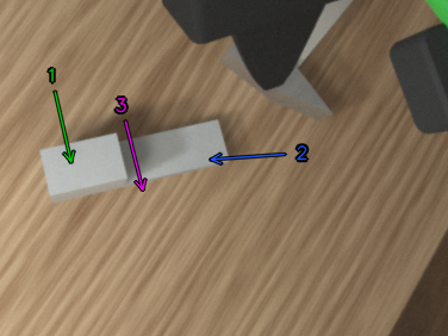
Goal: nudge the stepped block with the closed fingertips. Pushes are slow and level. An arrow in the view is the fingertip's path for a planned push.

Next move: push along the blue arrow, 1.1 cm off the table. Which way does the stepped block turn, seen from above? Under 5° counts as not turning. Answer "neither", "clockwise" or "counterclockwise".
neither
